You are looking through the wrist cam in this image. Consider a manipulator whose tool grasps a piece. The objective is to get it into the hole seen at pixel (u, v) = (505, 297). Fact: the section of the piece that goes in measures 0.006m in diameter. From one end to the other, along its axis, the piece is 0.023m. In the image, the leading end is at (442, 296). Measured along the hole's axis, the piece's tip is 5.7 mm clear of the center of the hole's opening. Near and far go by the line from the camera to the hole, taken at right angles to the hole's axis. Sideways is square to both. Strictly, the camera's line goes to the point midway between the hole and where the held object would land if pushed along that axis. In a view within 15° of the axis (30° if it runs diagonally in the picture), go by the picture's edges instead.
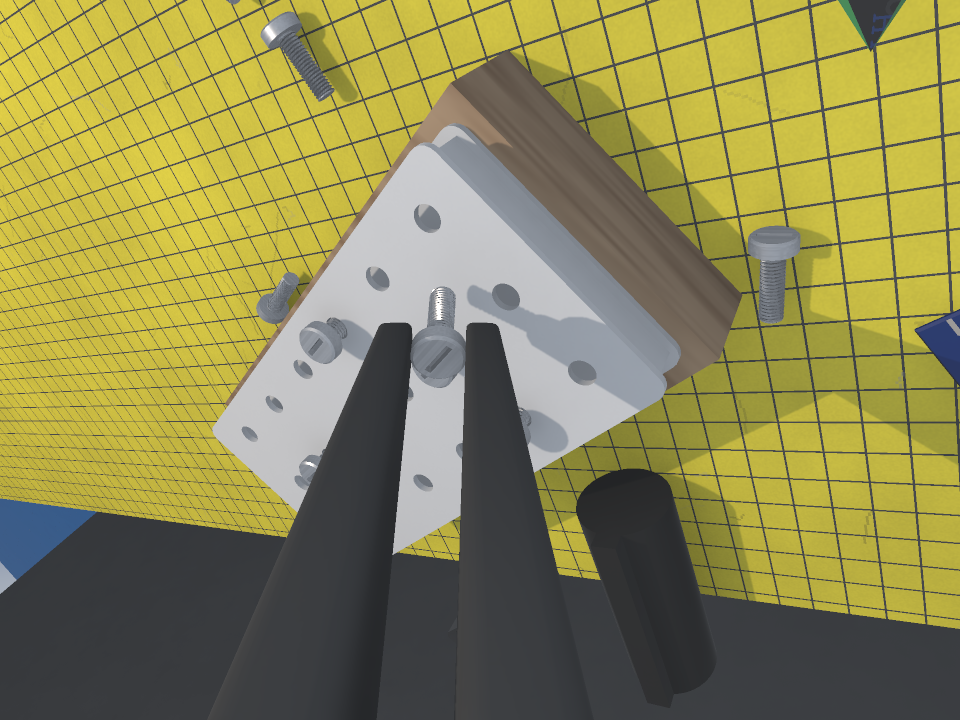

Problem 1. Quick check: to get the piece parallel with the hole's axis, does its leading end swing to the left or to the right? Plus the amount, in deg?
22° right
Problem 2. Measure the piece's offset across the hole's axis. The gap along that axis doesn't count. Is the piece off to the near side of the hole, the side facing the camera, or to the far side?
far
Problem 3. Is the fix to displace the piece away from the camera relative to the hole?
No
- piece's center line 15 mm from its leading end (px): (439, 336)
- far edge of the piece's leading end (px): (436, 305)
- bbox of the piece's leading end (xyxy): [430, 286, 455, 307]
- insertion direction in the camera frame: [0.44, -0.55, 0.71]
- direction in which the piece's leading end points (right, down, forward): [0.00, -0.63, 0.77]
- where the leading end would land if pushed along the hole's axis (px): (454, 284)
